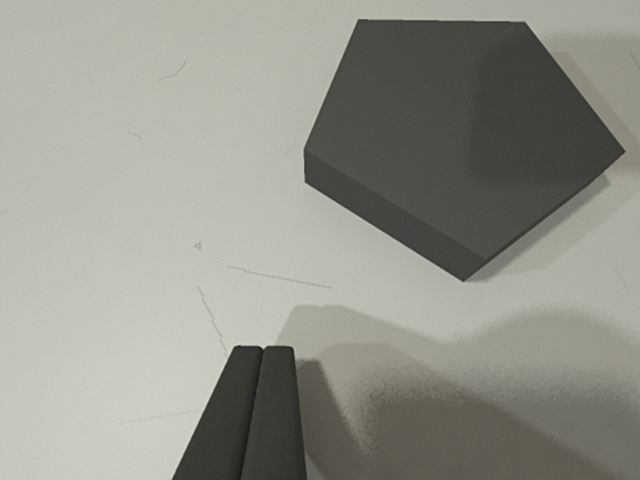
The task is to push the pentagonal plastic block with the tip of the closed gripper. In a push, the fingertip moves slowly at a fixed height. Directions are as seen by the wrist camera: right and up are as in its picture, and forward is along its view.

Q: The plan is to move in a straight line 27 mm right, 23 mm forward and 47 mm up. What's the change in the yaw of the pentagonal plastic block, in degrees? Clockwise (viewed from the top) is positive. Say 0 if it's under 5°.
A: 7

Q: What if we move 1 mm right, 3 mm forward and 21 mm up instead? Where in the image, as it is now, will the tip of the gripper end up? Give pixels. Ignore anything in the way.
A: (272, 268)

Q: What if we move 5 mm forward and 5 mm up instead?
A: (268, 339)
